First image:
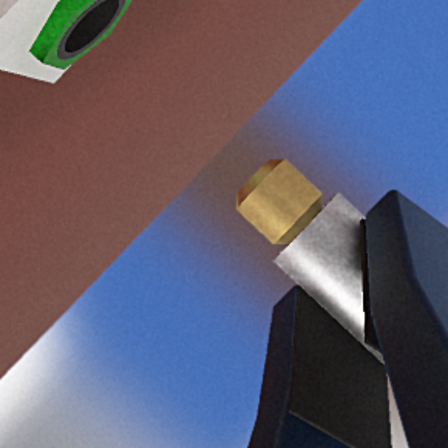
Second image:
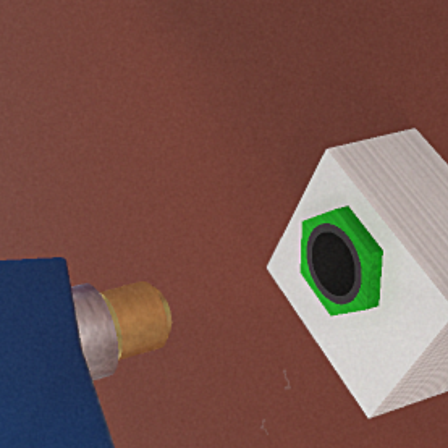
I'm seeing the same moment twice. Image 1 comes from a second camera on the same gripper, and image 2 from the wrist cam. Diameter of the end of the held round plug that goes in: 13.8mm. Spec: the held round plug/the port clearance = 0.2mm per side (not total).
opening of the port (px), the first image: [92, 25]
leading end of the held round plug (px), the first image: [253, 176]
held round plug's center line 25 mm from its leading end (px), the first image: [346, 264]
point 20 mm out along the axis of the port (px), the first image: [169, 97]
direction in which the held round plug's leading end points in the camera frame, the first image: [-0.72, -0.69, -0.08]
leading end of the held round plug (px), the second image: [159, 312]
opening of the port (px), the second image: [333, 264]
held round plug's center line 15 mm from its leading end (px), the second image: [92, 330]
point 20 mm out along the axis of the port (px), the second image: [253, 286]
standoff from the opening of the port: 0.042 m
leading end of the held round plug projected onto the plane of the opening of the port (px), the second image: [333, 263]
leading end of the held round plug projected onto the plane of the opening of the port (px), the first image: [91, 25]
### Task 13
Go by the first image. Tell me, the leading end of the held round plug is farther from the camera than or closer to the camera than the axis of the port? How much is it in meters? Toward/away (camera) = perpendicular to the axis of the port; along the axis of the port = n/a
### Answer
0.000 m
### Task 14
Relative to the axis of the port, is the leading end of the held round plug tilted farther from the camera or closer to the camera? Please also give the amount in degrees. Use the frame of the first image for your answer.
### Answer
0 degrees
